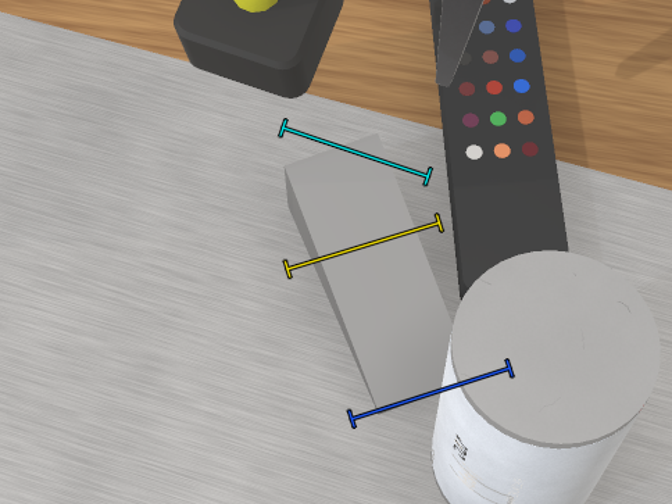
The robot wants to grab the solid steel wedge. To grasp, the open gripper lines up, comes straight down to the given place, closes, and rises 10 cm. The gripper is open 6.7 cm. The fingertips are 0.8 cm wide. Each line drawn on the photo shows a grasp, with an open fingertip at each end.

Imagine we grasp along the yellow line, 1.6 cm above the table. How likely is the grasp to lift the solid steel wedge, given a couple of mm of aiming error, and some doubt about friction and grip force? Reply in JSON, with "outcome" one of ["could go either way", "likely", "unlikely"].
{"outcome": "likely"}
